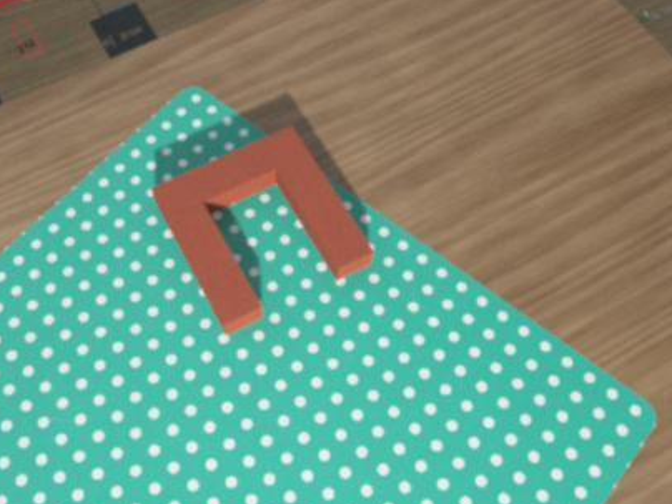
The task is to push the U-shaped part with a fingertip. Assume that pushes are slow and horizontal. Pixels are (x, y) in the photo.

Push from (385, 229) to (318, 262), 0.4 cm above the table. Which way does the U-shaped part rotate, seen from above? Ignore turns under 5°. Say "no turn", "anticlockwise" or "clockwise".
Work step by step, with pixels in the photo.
In the photo, it goes mostly left.
The center of mass is at (254, 216).
The push's line passes below the center of mass.
Pushing left, below the center of mass, turns it clockwise.
Answer: clockwise
